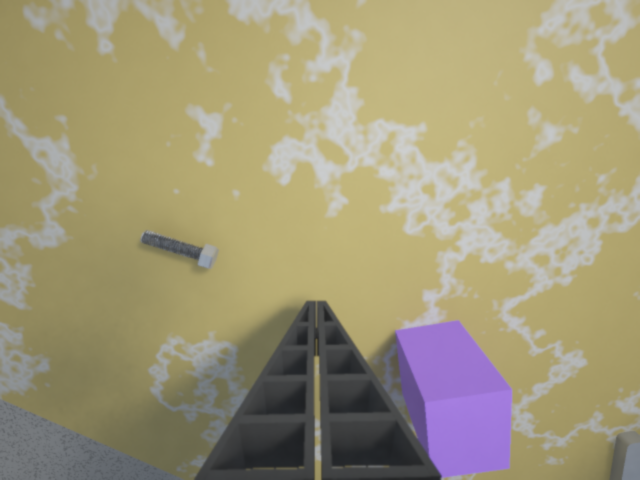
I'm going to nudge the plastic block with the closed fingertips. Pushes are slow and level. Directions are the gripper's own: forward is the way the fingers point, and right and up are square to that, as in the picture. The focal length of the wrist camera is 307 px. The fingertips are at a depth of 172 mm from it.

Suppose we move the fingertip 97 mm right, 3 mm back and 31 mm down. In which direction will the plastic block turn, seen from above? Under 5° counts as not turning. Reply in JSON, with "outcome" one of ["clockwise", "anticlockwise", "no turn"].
{"outcome": "clockwise"}
